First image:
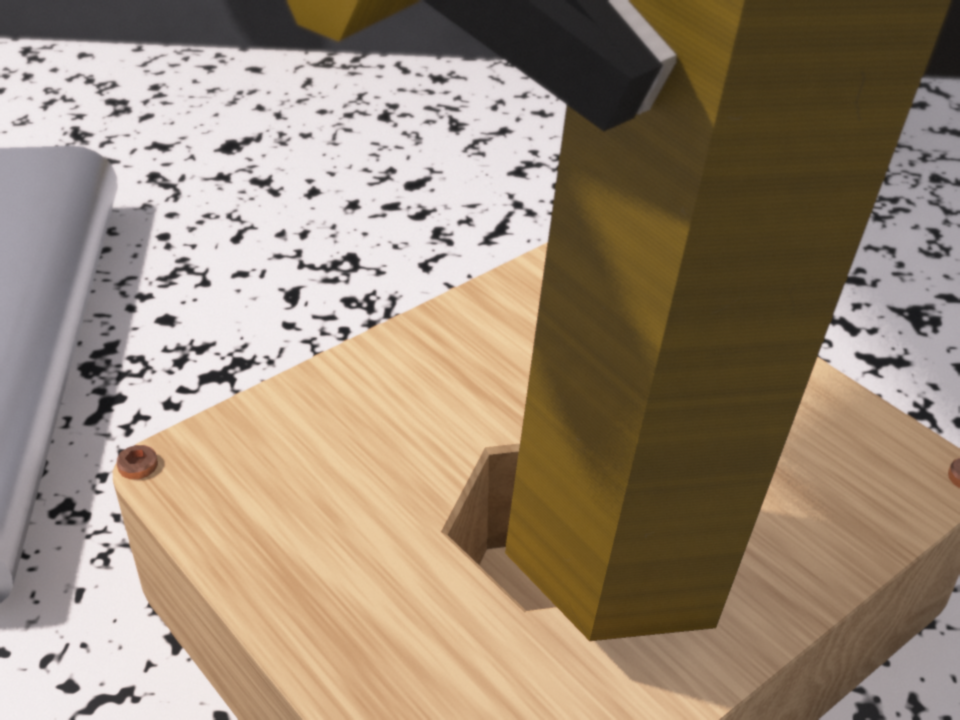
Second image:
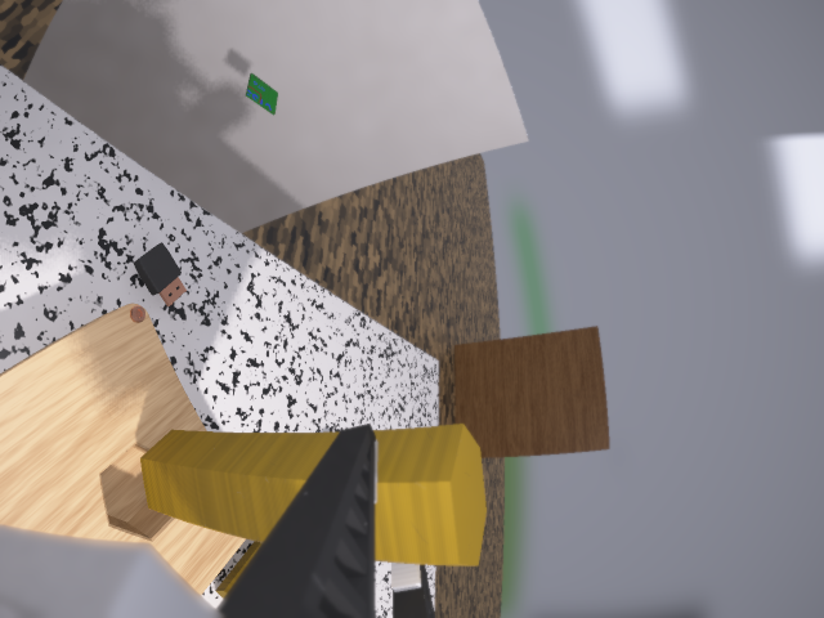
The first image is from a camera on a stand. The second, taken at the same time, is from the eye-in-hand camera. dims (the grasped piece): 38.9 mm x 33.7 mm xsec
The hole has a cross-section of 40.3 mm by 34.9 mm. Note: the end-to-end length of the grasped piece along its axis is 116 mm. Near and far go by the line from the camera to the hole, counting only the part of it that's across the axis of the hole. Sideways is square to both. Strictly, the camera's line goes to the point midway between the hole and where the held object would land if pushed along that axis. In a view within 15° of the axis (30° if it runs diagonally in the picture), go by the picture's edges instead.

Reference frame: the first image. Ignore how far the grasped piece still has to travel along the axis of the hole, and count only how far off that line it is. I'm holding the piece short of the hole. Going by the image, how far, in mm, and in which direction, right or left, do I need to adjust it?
10.2 mm, left

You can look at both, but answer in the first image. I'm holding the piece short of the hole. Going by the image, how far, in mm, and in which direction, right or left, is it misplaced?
10.2 mm, right

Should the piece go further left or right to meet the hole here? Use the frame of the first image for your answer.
left

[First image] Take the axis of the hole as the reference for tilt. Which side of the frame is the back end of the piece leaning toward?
Right

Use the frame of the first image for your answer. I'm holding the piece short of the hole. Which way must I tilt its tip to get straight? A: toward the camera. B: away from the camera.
A

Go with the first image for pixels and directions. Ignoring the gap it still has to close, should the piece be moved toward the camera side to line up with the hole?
No

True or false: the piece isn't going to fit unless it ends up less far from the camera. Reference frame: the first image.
False
